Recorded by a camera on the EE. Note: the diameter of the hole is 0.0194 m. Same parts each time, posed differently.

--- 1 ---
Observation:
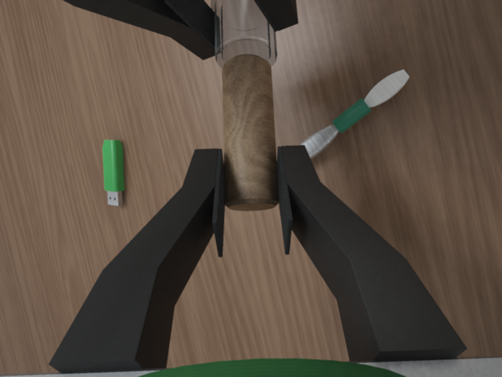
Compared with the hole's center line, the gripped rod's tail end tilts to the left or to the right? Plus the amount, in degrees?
0°
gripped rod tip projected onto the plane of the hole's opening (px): (246, 58)
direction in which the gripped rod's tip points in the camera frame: [-0.04, -0.97, 0.22]

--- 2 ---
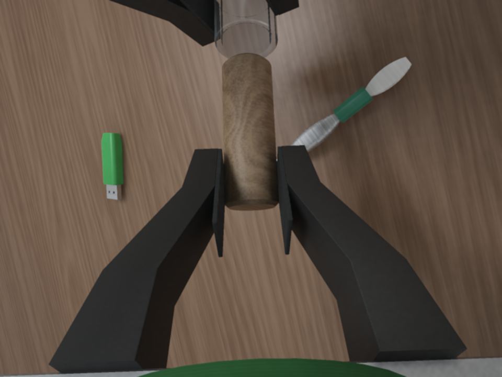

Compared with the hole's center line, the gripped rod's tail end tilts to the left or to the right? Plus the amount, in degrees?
0°
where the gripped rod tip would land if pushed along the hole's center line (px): (245, 46)
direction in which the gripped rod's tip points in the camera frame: [-0.04, -0.98, 0.20]

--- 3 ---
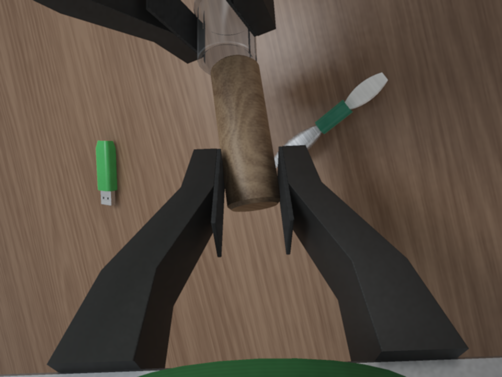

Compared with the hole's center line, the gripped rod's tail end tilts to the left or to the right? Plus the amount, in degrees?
6° right
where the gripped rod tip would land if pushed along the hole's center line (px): (234, 54)
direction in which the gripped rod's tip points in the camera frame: [-0.14, -0.97, 0.22]
